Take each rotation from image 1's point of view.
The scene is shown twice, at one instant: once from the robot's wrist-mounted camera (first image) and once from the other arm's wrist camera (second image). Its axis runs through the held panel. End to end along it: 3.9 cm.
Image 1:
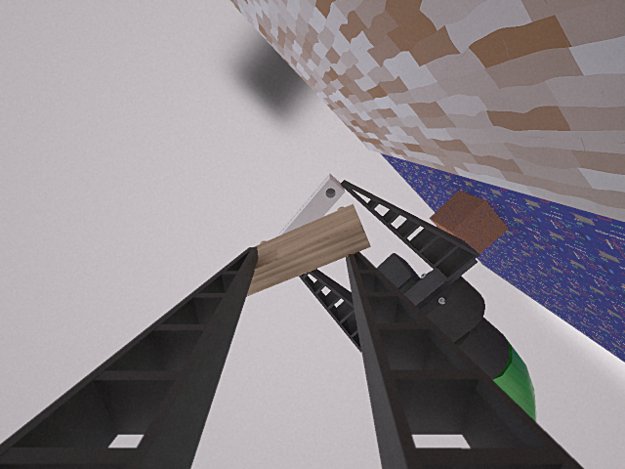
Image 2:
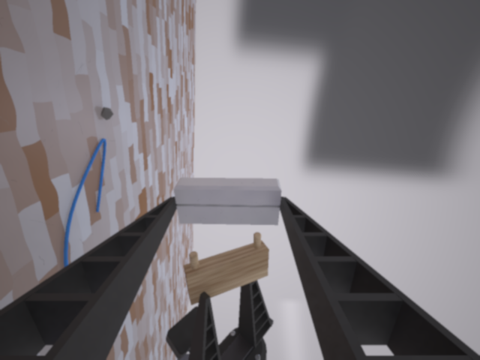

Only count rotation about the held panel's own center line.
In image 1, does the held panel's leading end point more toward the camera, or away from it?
away
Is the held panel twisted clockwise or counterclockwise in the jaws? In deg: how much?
counterclockwise, 24°
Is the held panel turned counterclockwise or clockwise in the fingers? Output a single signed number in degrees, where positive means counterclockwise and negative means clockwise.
24
